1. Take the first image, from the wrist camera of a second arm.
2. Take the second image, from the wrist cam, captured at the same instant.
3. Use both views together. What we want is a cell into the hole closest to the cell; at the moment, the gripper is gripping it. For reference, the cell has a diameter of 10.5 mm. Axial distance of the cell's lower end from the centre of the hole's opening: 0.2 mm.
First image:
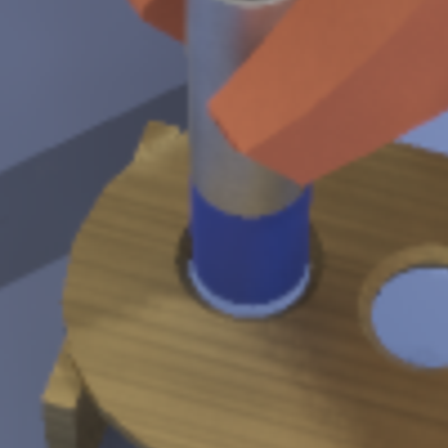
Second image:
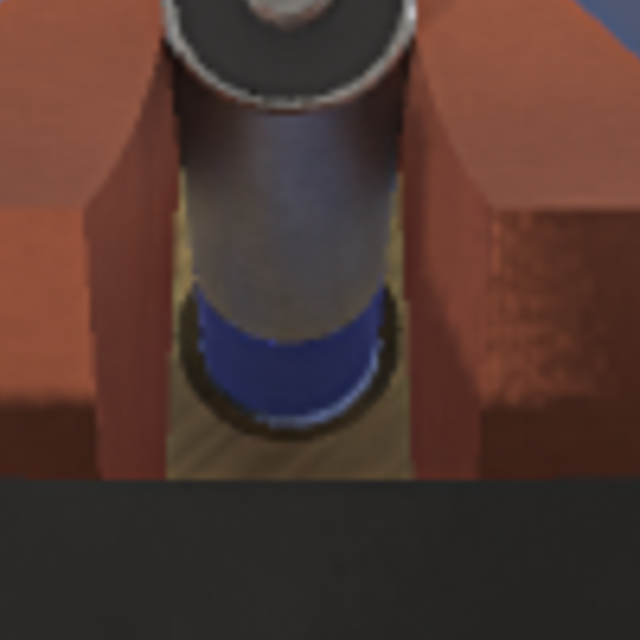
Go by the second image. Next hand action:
It's lined up and straight, so guide it straight in.
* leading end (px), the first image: [250, 258]
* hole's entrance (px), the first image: [250, 259]
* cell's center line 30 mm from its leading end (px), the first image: [250, 55]
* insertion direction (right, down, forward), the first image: [-0.02, 0.37, 0.93]
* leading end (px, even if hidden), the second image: [289, 334]
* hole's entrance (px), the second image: [289, 334]
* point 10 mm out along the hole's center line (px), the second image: [289, 277]
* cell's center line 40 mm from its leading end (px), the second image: [288, 37]
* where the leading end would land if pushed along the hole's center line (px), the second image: [289, 335]
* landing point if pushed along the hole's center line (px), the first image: [250, 259]
